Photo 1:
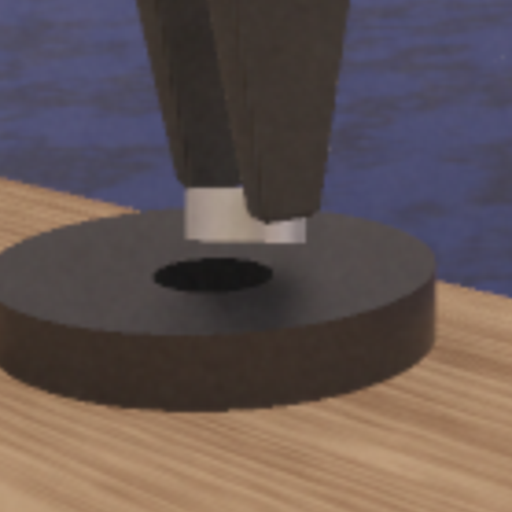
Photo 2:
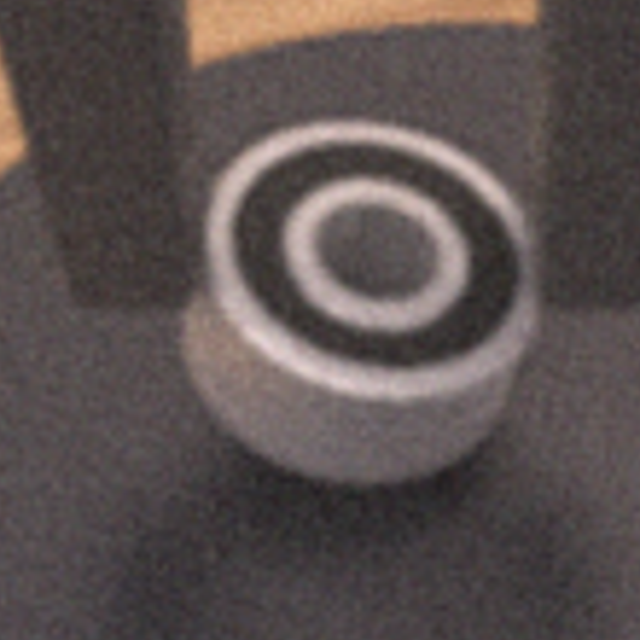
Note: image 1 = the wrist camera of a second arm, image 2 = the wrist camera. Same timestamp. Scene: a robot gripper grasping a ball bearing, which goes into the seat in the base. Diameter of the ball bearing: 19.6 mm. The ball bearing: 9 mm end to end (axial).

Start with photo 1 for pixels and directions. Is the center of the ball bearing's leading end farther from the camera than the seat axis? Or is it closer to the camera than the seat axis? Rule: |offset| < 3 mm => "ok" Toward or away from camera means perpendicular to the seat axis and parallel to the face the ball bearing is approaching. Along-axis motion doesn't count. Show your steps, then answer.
Photo 1: leading end at (244, 241), seat at (212, 274)
Photo 2: leading end at (347, 342), seat at (365, 341)
Let g be the gap along the axis, d the offset away from photo 1's camera, and s the offset to the right in photo 1
s ≈ 5.5 mm
In photo 1 it looks 5.4 mm out along the axis: 0.96 g + 0.29 d = 5.4
In photo 2 it looks -1.1 mm across the axis (right is positive): 0.88 d - 0.47 s = -1.1
Solving: g = 5.1 mm, d = 1.7 mm
So: ok
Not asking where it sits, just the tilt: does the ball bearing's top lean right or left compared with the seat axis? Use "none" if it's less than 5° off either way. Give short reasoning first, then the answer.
Leading end at (244, 241)
10 mm back along its center line: (246, 181)
If it were straight, that would be at (242, 183)
The difference has a component of 3.9 px right
At about 6.15 px/mm, that's 3.9 / 6.15 = 0.6 mm
Its top leans asin(0.6 / 10) = 3° that way, so its leading end points left
So: none
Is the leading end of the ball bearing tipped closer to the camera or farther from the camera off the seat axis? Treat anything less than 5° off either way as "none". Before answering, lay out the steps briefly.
If it were straight, the ball bearing would be seen about 74° from end-on
It's seen about 90° from end-on
Its top leans 90 - 74 = 16° farther from the camera, so its leading end points closer to the camera
So: closer
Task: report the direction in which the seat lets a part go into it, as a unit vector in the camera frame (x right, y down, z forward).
[0.09, 0.97, 0.25]
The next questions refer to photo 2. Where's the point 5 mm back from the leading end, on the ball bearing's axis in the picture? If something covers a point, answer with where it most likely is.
(364, 290)
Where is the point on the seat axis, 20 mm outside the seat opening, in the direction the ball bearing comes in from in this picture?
(361, 78)
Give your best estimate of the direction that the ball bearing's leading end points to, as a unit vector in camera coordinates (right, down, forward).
[-0.21, 0.61, 0.76]
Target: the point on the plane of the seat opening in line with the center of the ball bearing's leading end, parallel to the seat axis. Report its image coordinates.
(349, 404)
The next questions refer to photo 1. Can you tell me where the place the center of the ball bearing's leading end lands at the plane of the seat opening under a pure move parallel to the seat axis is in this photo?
(245, 270)
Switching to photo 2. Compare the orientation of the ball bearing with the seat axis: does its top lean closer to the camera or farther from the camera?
closer
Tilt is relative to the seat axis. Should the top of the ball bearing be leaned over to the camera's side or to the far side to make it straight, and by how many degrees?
To the far side, 11 degrees.
